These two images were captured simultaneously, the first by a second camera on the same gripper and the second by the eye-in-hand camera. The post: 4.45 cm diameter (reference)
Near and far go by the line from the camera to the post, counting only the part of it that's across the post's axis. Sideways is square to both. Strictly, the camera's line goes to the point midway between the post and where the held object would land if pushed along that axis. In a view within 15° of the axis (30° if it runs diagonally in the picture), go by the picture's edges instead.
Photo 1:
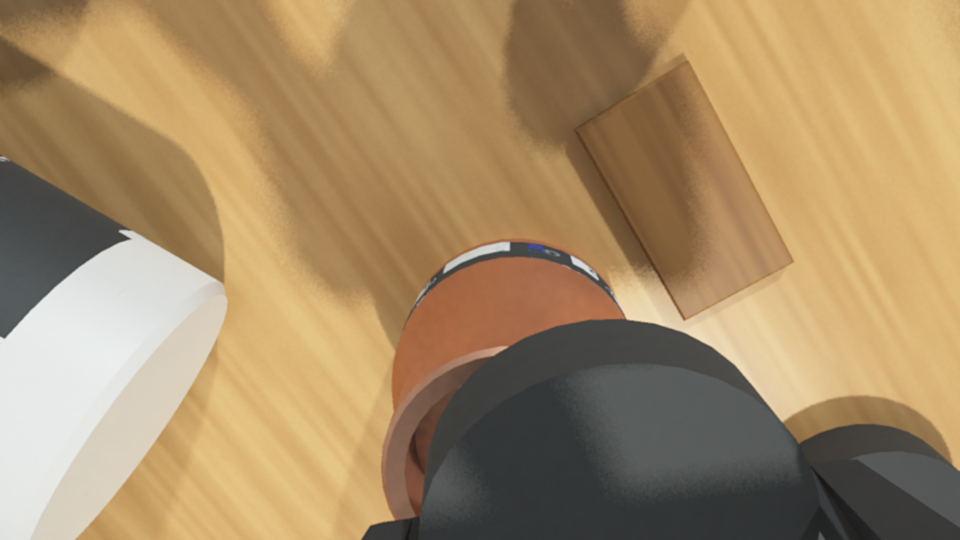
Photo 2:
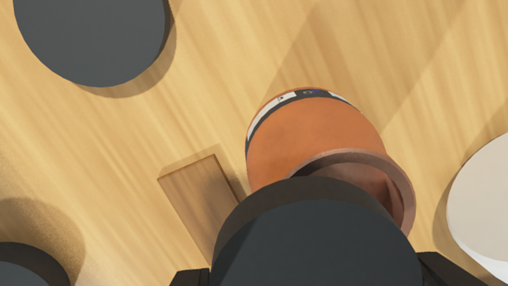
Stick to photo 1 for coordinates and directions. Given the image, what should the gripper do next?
Swing the gripped object's back end 2.9° left and 3.7° closer to the camera, pivoting on its leading end. Shift the gripped object 12.3 mm left and 5.4 mm farther from the camera. Then push it straight on.
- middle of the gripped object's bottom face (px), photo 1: (600, 479)
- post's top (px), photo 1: (517, 477)
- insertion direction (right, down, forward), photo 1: [0.05, -0.26, 0.96]
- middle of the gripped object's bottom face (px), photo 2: (306, 261)
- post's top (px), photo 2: (342, 220)
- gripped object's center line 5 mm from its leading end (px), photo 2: (309, 273)
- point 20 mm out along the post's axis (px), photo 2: (365, 266)
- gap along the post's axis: 11.2 mm
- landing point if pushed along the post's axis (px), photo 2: (299, 236)
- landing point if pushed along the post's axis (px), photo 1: (591, 440)
